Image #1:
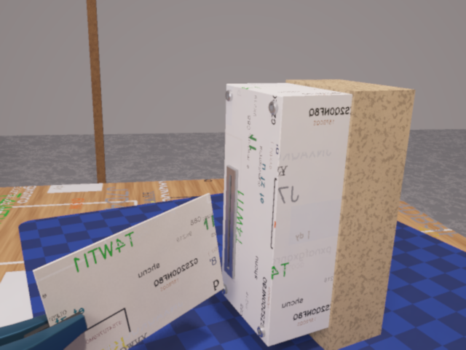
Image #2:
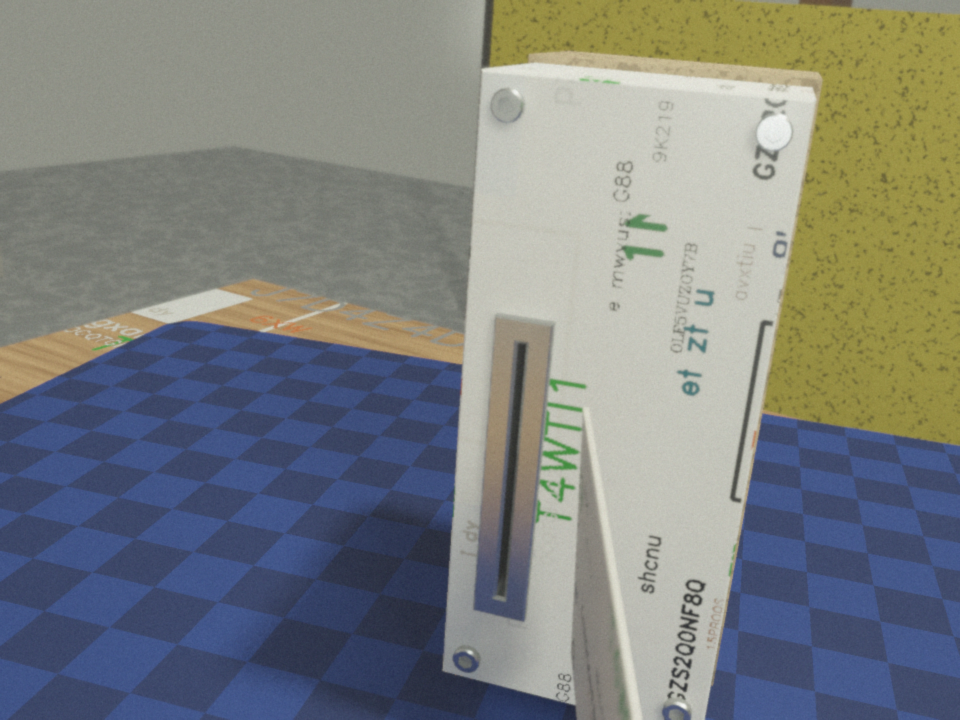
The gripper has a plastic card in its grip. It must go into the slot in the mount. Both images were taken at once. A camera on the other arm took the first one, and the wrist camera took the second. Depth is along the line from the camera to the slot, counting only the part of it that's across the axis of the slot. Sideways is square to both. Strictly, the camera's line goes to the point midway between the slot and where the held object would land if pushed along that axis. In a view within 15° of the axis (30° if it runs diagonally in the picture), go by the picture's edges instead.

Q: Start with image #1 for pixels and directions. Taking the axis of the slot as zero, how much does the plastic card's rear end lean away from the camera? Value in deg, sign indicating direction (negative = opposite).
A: -12
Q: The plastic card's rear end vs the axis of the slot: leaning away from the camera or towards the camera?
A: Towards
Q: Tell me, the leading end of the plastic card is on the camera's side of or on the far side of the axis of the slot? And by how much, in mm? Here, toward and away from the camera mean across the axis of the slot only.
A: Camera's side, 15 mm
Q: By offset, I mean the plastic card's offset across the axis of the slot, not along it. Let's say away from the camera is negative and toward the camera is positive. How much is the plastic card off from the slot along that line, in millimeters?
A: +15 mm
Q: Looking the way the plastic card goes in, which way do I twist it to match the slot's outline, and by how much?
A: Clockwise, 3°
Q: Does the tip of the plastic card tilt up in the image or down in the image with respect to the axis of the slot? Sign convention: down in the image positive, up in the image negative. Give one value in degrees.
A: -15
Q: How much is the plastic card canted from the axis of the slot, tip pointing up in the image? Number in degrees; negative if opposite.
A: +15
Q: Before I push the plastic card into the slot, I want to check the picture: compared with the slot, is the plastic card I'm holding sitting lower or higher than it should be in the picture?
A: lower
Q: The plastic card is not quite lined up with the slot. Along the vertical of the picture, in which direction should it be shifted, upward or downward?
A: Upward
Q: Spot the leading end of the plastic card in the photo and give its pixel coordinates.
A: (216, 242)
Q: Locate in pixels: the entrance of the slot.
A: (229, 223)
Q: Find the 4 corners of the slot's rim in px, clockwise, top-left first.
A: (229, 176), (231, 177), (228, 267), (227, 265)
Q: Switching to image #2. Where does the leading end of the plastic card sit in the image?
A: (578, 538)
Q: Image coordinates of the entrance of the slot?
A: (509, 477)
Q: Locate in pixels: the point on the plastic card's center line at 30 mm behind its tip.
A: (594, 666)
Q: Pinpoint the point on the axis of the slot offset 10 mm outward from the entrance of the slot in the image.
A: (495, 500)
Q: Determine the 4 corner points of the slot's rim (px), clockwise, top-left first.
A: (516, 347), (525, 348), (503, 595), (495, 593)
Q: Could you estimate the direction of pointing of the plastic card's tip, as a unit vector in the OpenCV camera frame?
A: [0.00, -0.47, 0.88]
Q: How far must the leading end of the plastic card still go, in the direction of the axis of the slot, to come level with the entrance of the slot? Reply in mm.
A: 15 mm
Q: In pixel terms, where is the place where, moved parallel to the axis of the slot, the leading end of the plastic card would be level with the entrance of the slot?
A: (595, 500)
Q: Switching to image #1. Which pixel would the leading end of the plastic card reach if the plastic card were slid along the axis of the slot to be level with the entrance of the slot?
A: (243, 237)
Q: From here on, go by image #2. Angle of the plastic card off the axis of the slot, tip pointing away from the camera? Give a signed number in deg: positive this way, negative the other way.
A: -2
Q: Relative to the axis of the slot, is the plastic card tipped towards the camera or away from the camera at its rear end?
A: Away
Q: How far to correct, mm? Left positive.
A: 16 mm
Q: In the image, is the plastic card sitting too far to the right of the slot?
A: Yes
